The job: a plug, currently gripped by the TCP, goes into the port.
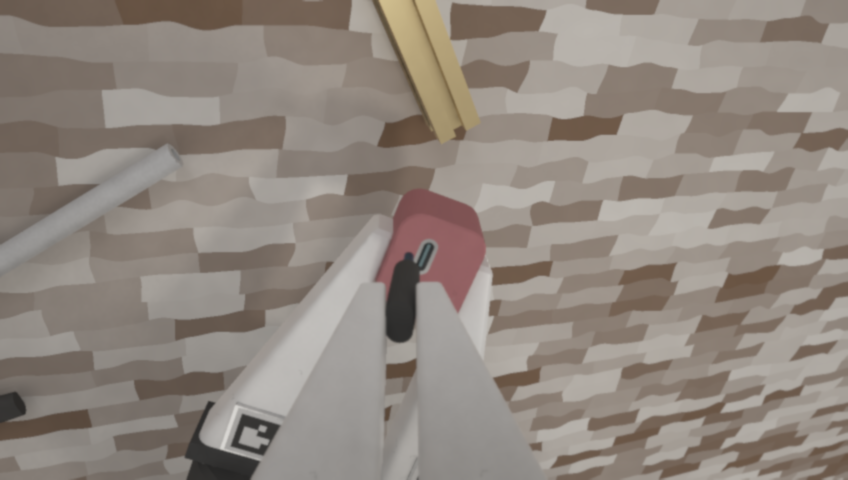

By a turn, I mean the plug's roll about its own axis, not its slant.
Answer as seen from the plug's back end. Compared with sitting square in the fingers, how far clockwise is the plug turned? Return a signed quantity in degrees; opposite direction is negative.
0

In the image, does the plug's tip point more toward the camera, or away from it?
Away

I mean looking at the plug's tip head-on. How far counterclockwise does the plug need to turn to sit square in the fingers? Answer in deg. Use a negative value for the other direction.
0
